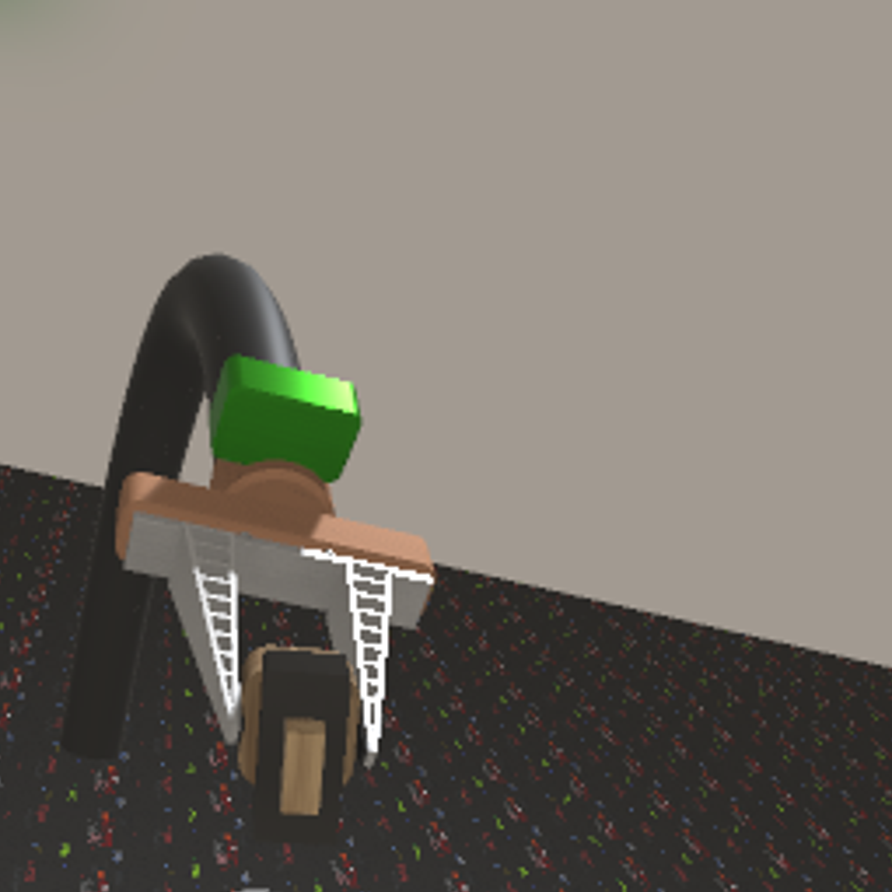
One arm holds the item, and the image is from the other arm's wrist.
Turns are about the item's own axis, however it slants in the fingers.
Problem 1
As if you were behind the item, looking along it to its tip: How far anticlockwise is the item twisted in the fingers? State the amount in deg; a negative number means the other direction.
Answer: -9

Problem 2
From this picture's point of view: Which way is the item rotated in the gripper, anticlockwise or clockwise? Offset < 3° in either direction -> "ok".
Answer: Anticlockwise
